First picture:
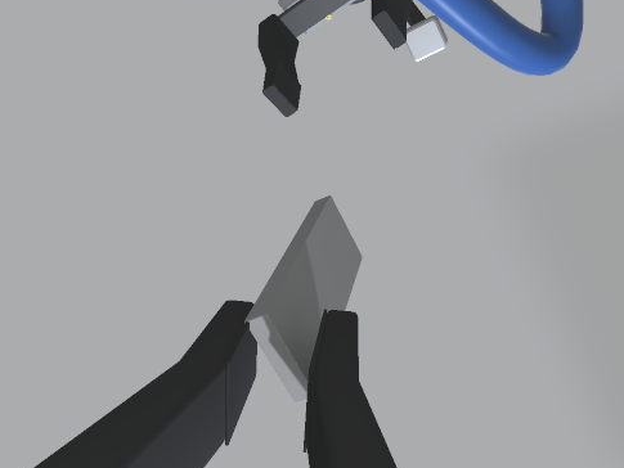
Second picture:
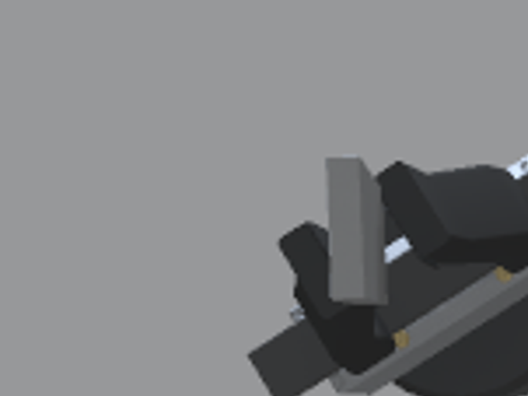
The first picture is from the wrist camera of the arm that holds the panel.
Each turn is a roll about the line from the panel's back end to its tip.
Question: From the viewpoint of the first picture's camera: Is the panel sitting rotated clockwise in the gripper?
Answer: No
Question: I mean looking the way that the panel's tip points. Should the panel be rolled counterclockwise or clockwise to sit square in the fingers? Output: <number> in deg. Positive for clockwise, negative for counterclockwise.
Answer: +30
